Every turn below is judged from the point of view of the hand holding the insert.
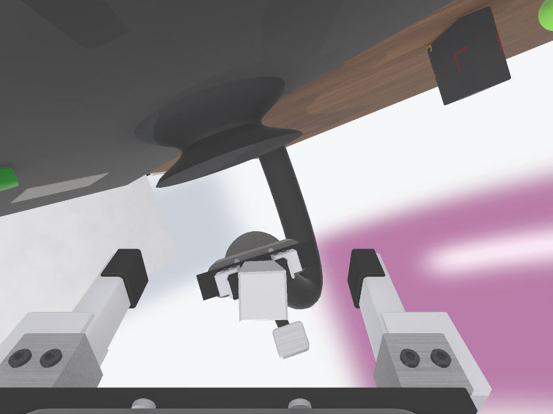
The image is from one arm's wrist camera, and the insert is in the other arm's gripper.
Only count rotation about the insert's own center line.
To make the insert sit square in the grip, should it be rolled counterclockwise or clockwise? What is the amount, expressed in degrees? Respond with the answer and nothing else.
clockwise, 15°

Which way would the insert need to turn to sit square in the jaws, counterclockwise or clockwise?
clockwise
